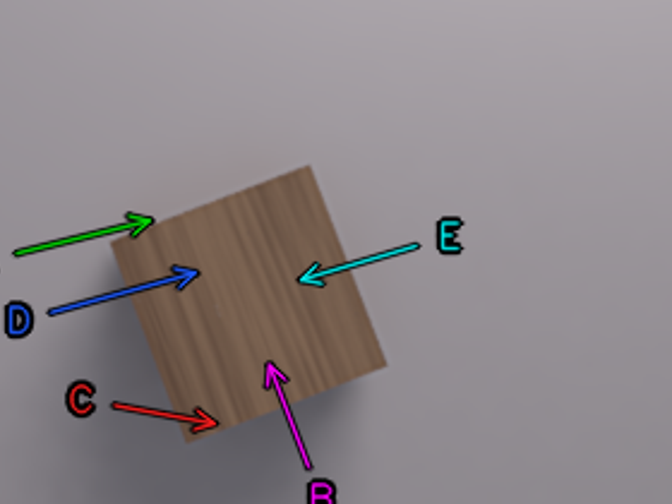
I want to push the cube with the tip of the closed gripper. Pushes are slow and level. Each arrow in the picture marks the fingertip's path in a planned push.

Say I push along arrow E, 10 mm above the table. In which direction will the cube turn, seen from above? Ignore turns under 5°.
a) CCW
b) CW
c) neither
c
